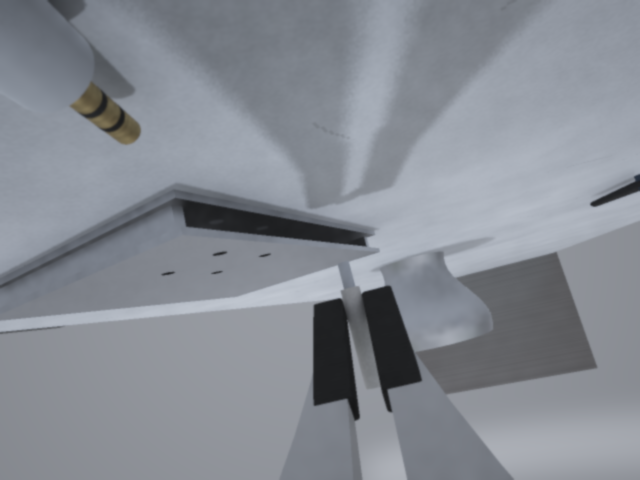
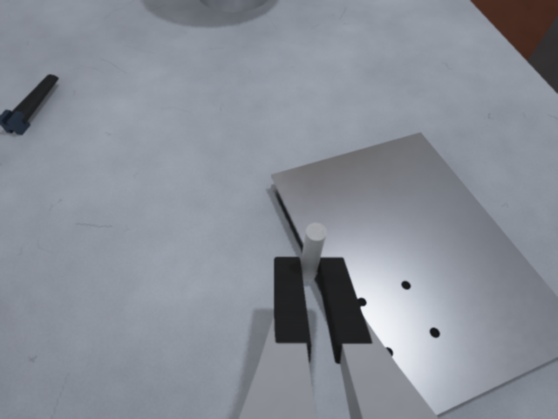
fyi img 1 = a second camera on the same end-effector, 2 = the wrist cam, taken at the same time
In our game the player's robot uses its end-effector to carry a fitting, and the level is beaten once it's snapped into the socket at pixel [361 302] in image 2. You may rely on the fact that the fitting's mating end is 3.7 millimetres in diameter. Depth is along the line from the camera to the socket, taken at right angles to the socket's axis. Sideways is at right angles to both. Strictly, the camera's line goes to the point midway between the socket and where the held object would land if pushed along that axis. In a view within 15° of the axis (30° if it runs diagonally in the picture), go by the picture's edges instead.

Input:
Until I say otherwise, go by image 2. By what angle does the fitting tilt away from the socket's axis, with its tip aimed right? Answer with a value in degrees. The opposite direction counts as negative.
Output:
0
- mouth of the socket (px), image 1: (264, 255)
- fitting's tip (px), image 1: (343, 262)
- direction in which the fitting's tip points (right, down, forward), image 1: [-0.24, -0.95, 0.18]
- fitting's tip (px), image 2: (305, 282)
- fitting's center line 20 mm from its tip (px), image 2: (310, 258)
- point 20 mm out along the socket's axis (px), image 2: (374, 281)
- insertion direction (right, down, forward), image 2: [-0.02, 0.55, 0.84]
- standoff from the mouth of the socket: 8 mm
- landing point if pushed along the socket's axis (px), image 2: (304, 289)
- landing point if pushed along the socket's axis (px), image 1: (337, 239)

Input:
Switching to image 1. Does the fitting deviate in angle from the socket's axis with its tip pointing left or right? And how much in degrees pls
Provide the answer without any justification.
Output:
0°

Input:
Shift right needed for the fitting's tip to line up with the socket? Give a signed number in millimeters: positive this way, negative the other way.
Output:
-23
